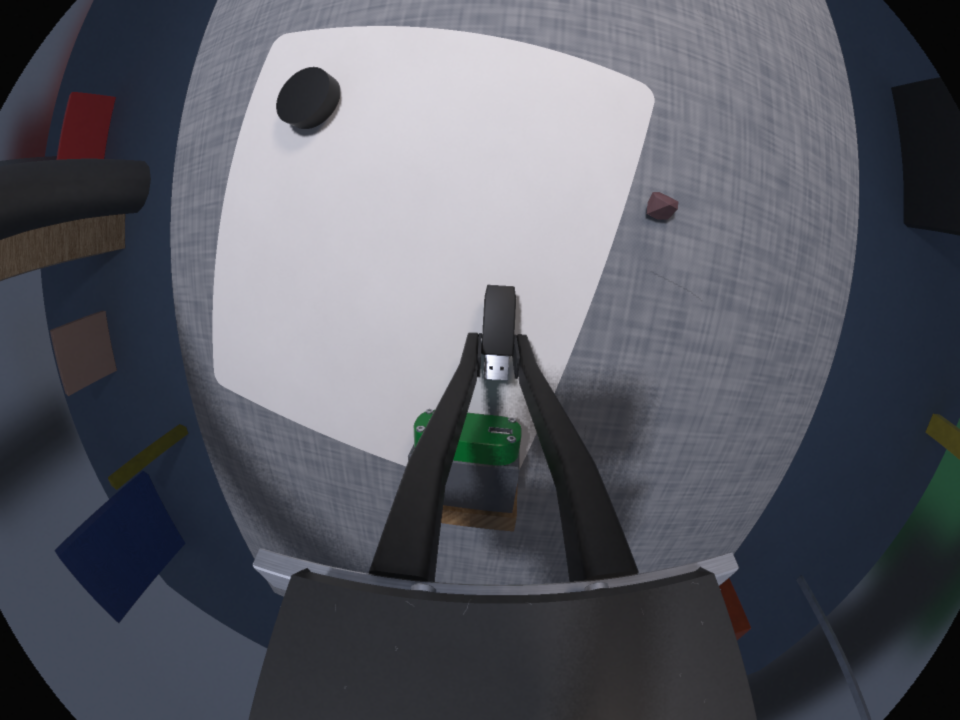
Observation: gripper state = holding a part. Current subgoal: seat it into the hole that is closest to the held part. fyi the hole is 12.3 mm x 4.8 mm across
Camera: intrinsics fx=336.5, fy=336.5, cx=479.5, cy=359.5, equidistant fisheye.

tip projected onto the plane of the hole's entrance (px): (490, 432)
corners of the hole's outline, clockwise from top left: (489, 427), (512, 429), (511, 434), (488, 431)

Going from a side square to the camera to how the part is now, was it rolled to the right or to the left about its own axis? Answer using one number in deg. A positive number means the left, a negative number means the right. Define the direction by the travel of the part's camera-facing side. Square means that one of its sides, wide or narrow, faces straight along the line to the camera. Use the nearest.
-3

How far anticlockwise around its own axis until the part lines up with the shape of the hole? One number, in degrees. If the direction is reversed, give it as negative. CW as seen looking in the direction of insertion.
-5
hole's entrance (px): (500, 430)

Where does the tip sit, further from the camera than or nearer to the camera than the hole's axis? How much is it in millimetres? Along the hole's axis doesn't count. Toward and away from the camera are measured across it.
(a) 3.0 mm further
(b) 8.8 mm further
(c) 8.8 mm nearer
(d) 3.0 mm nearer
d

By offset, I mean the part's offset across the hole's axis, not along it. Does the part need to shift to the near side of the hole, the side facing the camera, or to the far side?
far

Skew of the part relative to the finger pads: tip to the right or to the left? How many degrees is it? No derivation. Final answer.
1° left
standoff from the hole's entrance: 30.7 mm
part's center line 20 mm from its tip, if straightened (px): (498, 340)

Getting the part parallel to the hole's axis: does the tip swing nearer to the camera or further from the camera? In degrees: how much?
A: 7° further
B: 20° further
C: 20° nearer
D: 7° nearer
B

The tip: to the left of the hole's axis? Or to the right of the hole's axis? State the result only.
left

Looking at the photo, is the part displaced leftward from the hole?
Yes

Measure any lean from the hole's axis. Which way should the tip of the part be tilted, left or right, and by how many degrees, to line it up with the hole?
Left, 2 degrees
